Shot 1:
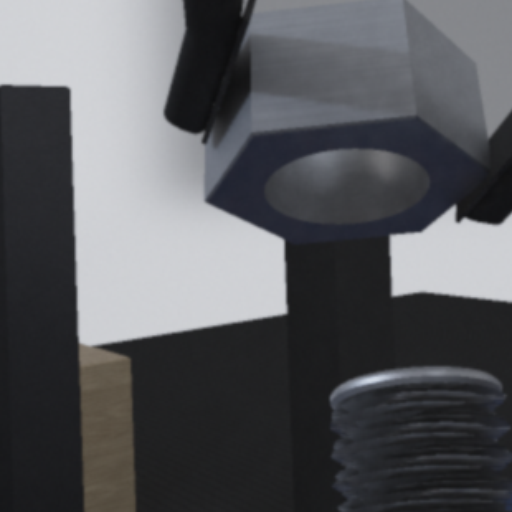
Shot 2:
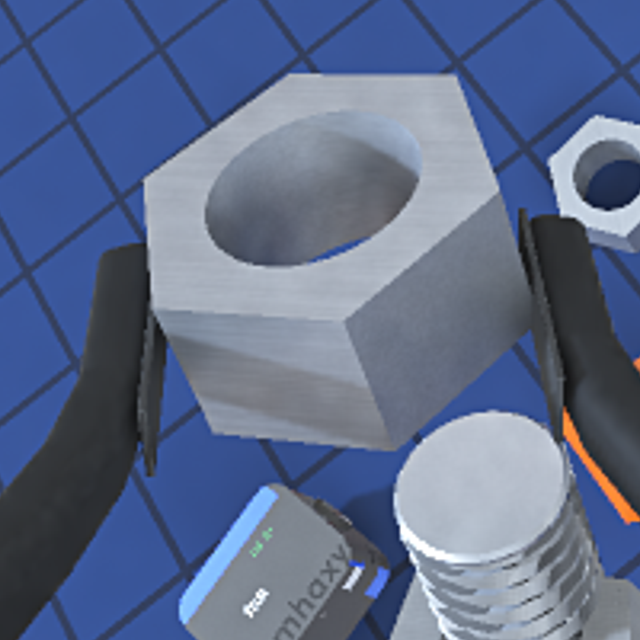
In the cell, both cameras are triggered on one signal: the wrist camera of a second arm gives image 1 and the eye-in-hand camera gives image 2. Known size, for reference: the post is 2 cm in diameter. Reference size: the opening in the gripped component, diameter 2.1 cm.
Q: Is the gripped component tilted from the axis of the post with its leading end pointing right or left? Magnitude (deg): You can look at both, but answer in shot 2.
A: 0°
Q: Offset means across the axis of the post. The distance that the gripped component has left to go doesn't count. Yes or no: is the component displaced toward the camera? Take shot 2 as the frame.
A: No
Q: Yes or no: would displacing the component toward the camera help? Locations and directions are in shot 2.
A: Yes
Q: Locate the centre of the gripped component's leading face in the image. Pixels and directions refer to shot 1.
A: (347,189)
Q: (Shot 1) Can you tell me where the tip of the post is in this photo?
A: (414,389)
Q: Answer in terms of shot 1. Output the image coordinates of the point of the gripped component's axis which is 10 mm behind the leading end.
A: (342,122)
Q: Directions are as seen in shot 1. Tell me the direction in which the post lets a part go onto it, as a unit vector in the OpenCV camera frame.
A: [0.05, 0.87, -0.49]
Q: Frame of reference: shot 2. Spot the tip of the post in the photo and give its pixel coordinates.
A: (479,480)
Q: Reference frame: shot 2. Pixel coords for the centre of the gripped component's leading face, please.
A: (362,311)
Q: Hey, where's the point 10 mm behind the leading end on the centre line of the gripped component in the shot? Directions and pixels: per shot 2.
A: (334,238)
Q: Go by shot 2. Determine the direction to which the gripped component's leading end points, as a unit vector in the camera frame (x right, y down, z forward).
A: [0.24, 0.81, 0.53]
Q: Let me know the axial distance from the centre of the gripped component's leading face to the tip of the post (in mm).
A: 25.7
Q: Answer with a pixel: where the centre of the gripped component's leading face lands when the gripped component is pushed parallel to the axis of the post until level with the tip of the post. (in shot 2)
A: (426,477)
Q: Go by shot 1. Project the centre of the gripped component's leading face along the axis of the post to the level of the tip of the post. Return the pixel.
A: (361,393)
